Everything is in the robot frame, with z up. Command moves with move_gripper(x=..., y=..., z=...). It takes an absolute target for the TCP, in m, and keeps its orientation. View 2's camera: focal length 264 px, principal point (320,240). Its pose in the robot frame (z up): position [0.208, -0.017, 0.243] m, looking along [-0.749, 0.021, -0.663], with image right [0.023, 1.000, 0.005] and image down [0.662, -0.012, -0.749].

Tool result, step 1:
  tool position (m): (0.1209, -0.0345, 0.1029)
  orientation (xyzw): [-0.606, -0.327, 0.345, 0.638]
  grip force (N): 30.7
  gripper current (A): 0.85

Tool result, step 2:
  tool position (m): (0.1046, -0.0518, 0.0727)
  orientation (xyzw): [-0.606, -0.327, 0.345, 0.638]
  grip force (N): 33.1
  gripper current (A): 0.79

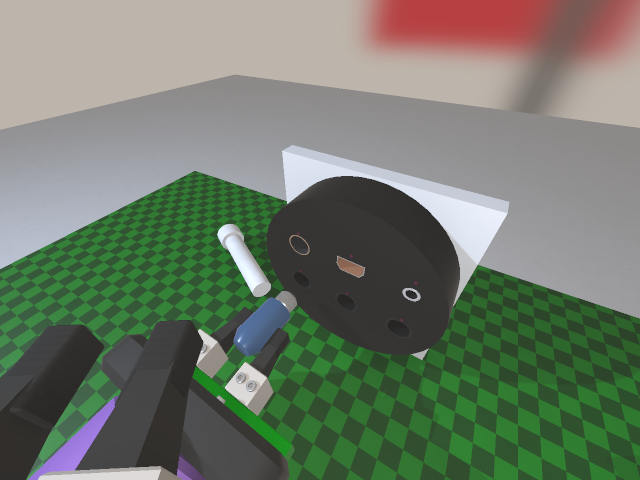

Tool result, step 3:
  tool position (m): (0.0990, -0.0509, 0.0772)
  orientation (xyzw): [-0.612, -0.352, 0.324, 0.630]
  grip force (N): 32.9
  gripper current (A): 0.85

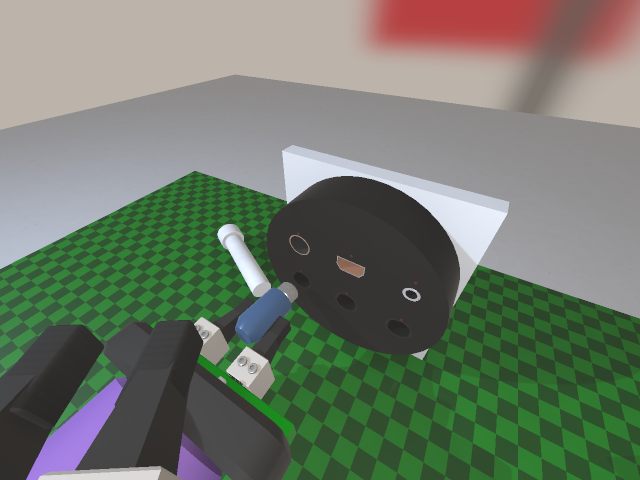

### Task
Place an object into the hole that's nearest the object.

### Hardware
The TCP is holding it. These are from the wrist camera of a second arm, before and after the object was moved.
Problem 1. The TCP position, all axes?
(0.0990, -0.0509, 0.0772)

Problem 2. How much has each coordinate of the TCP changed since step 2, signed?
(-0.0056, 0.0009, 0.0045)
